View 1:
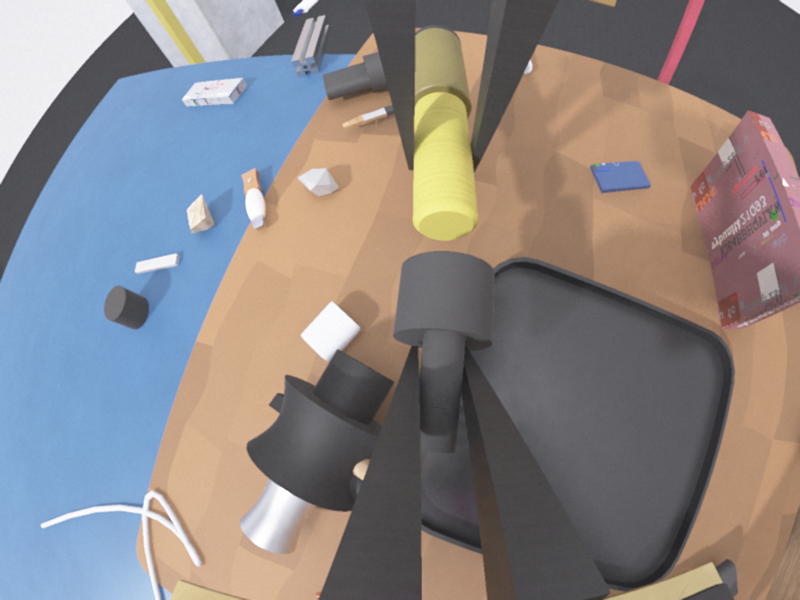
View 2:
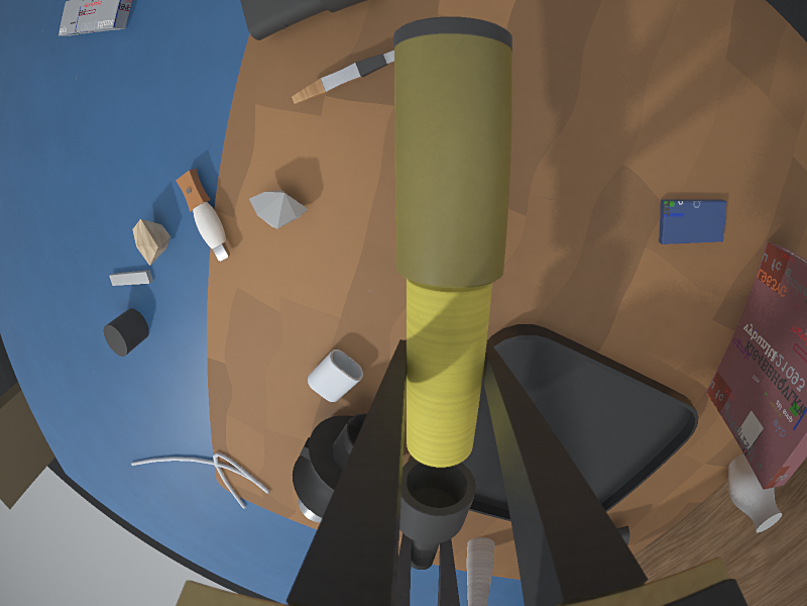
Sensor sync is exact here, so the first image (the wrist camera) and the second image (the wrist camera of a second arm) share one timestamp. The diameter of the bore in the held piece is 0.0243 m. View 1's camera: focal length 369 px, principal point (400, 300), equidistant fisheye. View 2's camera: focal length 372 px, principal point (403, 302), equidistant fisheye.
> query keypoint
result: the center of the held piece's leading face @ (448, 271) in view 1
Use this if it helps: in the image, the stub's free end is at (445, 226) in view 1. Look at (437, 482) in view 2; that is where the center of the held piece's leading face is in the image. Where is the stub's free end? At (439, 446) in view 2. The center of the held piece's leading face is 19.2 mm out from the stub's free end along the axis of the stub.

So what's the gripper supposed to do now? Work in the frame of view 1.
Swing the held piece's tail end 5 degrees right and 2 degrees toward the camera, pivoting on its leading end. Move the held piece 2 mm away from the camera. Then push it straight on.
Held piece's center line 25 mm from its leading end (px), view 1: (442, 344)
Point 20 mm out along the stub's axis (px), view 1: (447, 276)
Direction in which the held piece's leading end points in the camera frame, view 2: [0.08, -0.89, -0.44]
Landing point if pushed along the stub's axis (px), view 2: (439, 450)
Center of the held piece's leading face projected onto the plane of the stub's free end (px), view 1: (446, 223)

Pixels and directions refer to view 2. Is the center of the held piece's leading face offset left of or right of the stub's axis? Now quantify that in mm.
0 mm

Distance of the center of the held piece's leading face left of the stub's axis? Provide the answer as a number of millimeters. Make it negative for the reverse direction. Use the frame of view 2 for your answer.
0

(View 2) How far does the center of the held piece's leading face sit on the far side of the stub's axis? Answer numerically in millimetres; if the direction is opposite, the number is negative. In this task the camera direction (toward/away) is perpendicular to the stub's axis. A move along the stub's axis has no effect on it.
-2
